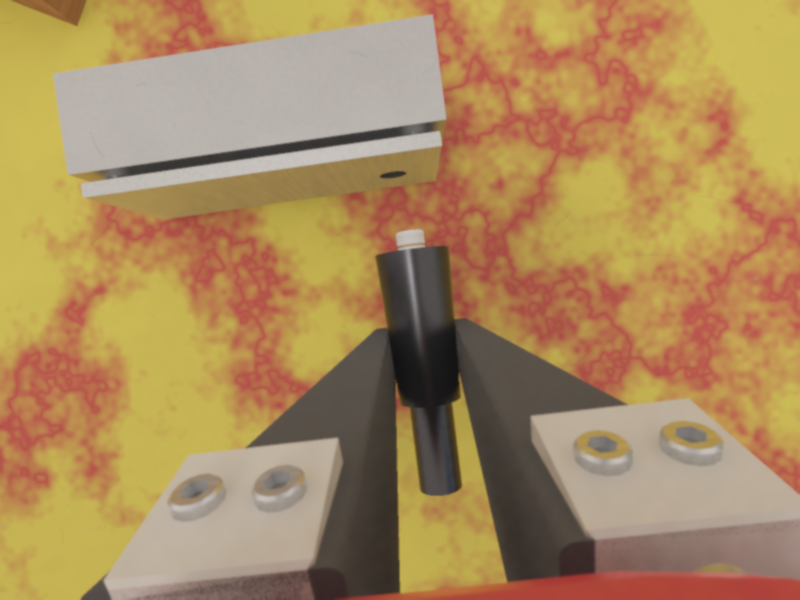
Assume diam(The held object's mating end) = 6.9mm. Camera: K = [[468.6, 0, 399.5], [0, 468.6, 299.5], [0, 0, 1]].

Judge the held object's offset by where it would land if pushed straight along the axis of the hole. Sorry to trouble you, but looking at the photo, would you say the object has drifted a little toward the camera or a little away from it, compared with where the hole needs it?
toward

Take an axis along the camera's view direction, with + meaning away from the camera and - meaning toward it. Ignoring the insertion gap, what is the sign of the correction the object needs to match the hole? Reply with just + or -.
+

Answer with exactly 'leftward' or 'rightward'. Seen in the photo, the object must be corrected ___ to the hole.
leftward

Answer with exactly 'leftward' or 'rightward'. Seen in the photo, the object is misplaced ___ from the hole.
rightward
